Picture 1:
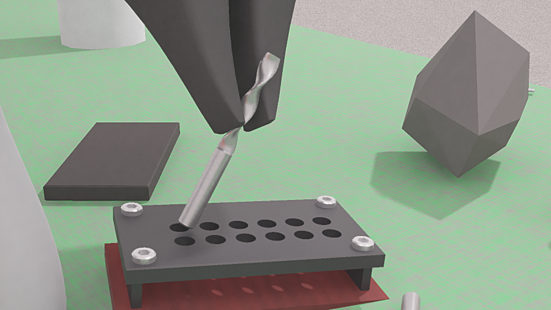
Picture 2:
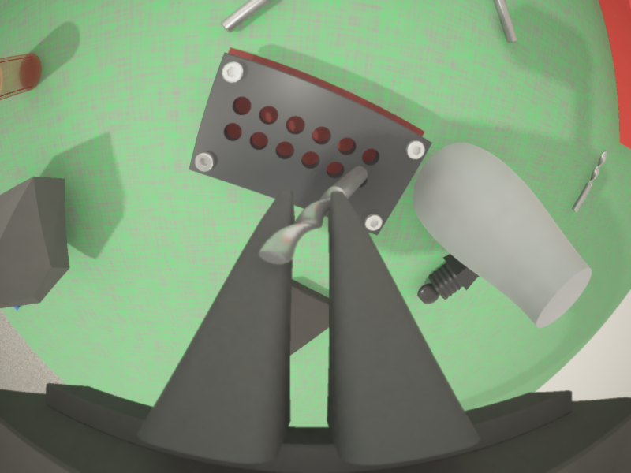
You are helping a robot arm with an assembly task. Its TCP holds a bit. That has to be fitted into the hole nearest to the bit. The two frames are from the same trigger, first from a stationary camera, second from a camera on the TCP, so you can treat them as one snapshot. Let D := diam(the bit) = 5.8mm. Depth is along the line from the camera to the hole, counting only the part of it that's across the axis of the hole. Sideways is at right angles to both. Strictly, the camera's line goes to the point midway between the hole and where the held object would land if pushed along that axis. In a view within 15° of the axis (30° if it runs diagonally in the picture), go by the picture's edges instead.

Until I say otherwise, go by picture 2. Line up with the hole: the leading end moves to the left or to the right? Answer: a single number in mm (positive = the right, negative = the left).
-1.5
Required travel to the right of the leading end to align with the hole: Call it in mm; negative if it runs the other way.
-1.5
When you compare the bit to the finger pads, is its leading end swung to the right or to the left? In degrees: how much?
24° right
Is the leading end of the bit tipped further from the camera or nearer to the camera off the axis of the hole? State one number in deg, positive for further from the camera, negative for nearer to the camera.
+18
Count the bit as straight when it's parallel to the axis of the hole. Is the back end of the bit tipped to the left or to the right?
left
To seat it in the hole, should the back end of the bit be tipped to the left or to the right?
right
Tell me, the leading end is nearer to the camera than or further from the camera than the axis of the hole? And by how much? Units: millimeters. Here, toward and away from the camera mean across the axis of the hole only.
2.8 mm nearer
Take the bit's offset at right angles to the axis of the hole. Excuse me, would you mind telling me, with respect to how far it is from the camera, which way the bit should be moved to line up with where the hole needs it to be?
Farther from the camera
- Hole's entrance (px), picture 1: (179, 227)
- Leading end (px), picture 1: (185, 225)
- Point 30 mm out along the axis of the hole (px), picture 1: (183, 137)
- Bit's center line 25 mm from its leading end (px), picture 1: (222, 154)
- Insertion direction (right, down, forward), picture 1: [-0.08, 0.94, 0.33]
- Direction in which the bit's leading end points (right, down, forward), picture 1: [-0.46, 0.88, 0.06]
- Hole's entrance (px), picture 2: (358, 179)
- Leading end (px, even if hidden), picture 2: (360, 173)
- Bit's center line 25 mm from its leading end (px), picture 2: (337, 195)
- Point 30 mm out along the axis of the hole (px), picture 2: (379, 220)
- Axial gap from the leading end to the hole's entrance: 2.0 mm
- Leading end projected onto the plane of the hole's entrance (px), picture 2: (359, 171)
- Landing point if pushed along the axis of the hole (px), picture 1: (185, 231)
